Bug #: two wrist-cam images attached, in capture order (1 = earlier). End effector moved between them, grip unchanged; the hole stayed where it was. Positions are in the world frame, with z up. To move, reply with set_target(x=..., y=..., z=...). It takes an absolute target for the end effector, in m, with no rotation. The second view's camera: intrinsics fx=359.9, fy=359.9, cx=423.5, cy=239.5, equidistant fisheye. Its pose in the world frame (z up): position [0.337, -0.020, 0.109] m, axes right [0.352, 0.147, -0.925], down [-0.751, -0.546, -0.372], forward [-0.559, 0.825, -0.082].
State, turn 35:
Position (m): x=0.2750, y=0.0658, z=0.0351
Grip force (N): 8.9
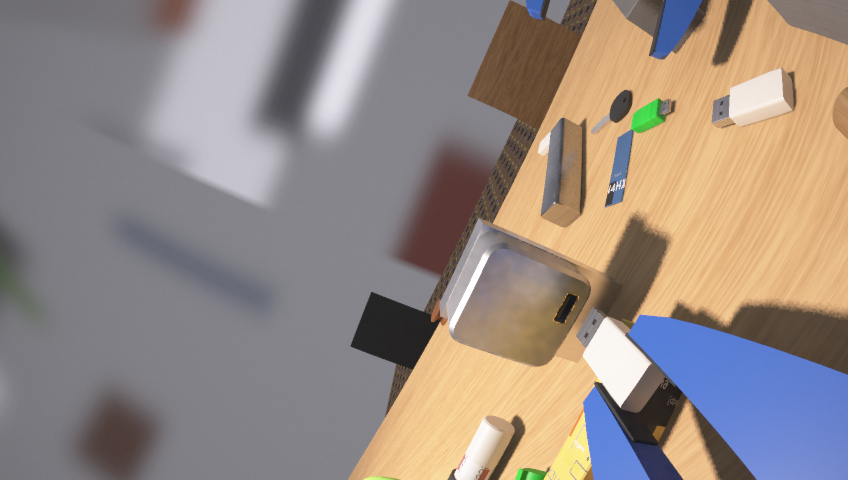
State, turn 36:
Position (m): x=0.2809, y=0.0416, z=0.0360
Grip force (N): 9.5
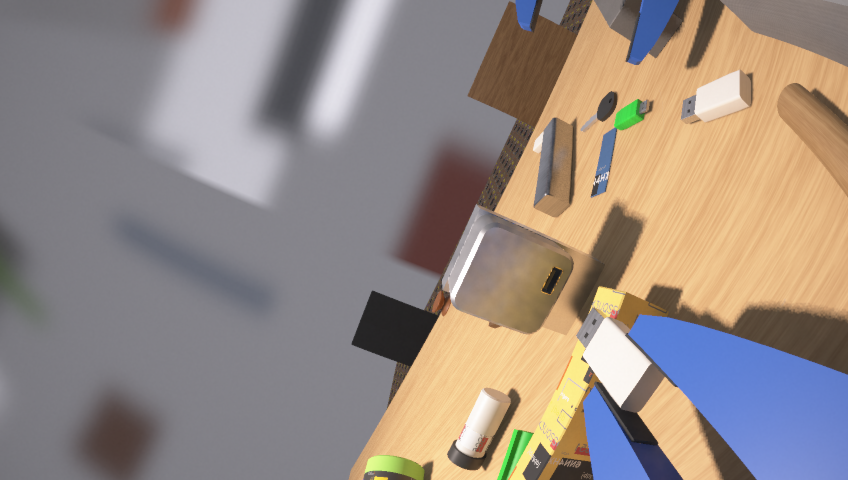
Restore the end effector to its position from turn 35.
set_target(x=0.2750, y=0.0658, z=0.0351)
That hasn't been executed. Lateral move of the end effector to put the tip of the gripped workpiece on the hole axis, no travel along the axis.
set_target(x=0.2809, y=0.0416, z=0.0360)
